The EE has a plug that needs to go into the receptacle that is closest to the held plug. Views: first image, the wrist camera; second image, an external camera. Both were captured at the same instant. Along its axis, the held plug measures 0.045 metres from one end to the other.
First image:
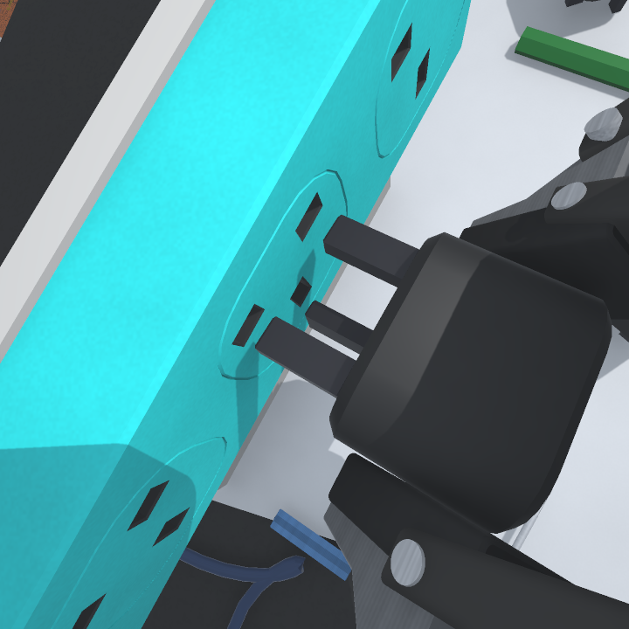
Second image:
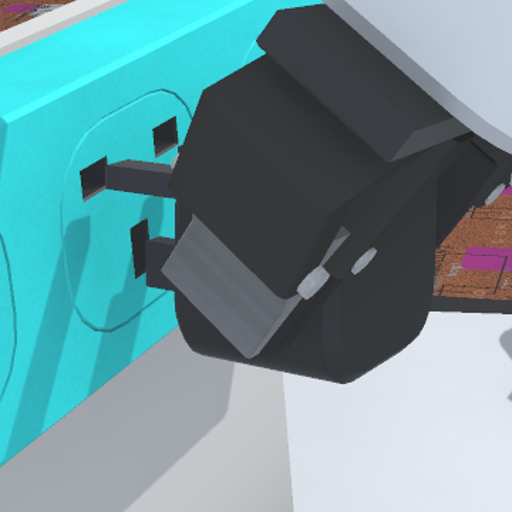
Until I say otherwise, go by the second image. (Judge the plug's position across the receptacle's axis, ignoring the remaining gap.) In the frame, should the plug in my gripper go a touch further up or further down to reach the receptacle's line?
up
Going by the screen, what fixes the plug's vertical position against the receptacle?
Bring it higher
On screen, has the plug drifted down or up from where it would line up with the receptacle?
Down
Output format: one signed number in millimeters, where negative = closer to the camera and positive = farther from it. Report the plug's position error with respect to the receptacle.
-1.2
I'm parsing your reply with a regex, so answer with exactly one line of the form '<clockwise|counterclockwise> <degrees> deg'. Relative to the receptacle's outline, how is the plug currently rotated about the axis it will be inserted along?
clockwise 10.8 deg
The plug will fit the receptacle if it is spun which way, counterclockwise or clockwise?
counterclockwise
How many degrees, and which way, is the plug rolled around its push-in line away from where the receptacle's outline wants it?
10.8° clockwise.
